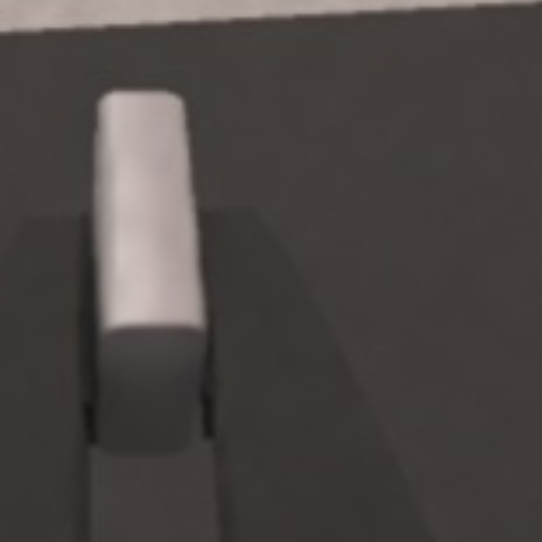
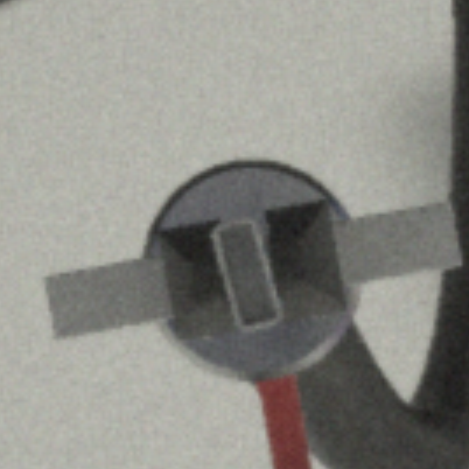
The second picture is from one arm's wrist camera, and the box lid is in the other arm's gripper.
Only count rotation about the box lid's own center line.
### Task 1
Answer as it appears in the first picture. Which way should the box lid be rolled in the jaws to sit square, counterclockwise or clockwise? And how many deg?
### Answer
5 degrees counterclockwise
